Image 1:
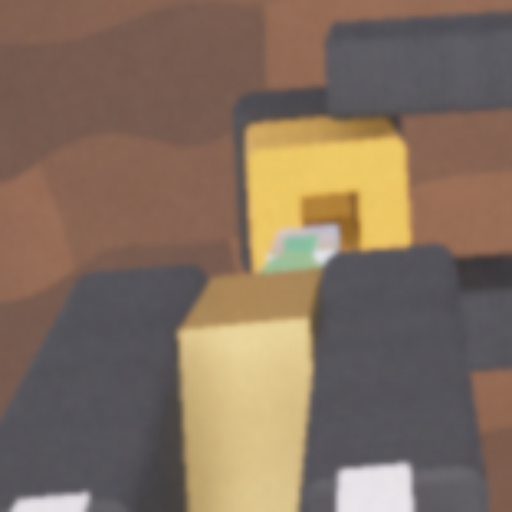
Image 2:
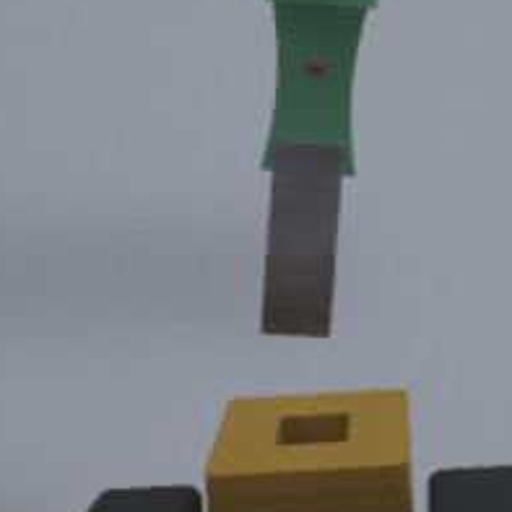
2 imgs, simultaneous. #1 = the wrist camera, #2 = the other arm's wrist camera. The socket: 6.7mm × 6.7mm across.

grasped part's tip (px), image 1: [310, 256]
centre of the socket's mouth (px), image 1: [330, 222]
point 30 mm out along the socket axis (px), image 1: [352, 300]
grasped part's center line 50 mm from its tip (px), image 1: [279, 358]
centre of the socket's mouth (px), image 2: [312, 428]
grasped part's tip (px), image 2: [297, 328]
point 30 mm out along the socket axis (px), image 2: [294, 114]
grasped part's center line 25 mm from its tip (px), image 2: [316, 67]
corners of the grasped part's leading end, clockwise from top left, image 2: [266, 319], [332, 323], [329, 338], [260, 334]
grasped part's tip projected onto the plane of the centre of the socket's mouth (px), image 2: [302, 417]
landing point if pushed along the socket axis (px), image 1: [306, 235]
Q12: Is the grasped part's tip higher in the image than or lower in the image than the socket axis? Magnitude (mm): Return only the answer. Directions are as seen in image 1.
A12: lower, 1.4 mm
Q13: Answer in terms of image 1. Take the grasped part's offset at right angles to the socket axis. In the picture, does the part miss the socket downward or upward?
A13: It misses downward in the picture.
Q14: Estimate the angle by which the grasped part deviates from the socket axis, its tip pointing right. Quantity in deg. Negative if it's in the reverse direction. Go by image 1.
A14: 6
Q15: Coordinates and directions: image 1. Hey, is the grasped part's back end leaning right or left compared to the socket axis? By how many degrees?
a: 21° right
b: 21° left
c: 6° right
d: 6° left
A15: d
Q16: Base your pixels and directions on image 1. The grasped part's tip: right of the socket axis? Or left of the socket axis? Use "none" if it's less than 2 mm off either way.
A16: left
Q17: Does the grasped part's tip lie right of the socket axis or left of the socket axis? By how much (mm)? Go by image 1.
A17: left, 2.8 mm
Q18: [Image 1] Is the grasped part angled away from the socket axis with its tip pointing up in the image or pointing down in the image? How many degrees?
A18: down, 6°
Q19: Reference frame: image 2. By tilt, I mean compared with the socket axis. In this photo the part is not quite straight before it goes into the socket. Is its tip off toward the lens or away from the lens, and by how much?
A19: Toward the lens, 5°
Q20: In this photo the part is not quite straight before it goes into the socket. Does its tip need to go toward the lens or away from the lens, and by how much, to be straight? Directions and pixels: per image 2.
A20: Away from the lens, 5°
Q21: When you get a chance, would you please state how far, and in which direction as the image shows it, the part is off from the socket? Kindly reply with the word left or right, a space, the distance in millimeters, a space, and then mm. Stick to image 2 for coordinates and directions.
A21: left 0.9 mm
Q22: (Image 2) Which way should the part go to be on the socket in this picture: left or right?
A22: right
